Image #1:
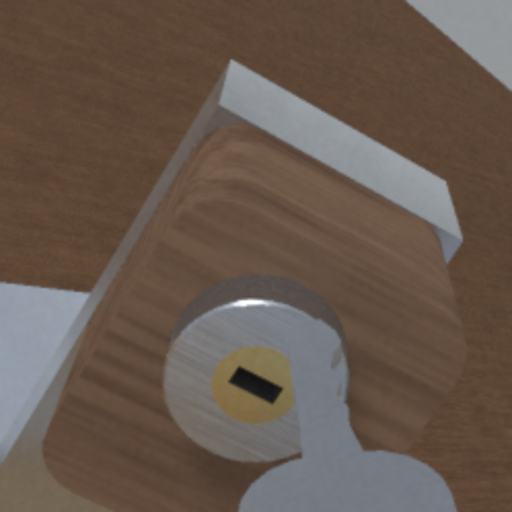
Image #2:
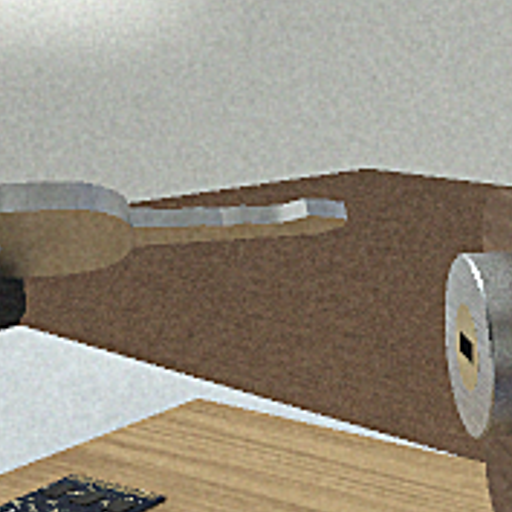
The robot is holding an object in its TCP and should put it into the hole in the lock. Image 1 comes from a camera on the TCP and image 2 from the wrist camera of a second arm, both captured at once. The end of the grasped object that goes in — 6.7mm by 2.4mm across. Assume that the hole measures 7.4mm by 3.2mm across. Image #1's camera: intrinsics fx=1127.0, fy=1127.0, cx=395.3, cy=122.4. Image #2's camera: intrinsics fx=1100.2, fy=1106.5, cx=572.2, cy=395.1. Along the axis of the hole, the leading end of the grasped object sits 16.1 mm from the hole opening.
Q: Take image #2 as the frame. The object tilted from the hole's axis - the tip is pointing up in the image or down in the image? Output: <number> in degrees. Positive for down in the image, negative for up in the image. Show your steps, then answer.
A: Tip at (344, 214)
30 mm back along its center line: (104, 228)
If it were straight, that would be at (104, 225)
The difference has a component of 4.8 px down in the image
At about 8.18 px/mm, that's 4.8 / 8.18 = 0.6 mm
Its rear end leans asin(0.6 / 30) = 1° that way, so its tip points up in the image
=> -1
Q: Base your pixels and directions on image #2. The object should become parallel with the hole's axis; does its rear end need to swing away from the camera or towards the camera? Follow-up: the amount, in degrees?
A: Away, 6°
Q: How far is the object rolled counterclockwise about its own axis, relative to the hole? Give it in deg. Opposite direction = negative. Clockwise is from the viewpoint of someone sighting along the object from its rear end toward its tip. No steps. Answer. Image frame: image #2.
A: +33
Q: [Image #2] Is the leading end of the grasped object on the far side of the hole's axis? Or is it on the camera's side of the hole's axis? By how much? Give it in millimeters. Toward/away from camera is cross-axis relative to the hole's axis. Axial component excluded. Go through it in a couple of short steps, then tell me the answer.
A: Image #2: tip at (344, 214), hole at (466, 347)
Image #1: tip at (312, 328), hole at (256, 385)
Let g be the gap along the axis, d the offset away from image #2's camera, and s the offset downward in image #2
s ≈ -19.5 mm
In image #2 it looks 14.7 mm out along the axis: 0.97 g + 0.24 d + 0.02 s = 14.7
In image #1 it looks 6.3 mm across the axis (right is positive): -0.98 d - 0.2 s = 6.3
Solving: g = 16.2 mm, d = -2.4 mm
=> Camera's side, 2.4 mm
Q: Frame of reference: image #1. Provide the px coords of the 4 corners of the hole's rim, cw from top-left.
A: (238, 365), (284, 388), (273, 404), (227, 382)
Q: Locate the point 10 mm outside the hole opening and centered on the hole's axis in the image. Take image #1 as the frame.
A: (252, 424)
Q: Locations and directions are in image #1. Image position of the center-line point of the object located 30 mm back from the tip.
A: (340, 485)
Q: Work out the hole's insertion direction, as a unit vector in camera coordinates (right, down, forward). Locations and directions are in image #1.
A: [-0.07, -0.32, 0.95]
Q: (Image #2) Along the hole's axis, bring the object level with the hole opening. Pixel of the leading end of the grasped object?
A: (460, 208)
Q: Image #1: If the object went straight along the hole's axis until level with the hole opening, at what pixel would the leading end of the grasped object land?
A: (312, 271)
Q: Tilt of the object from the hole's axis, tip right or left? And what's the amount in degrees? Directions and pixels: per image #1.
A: Left, 6°
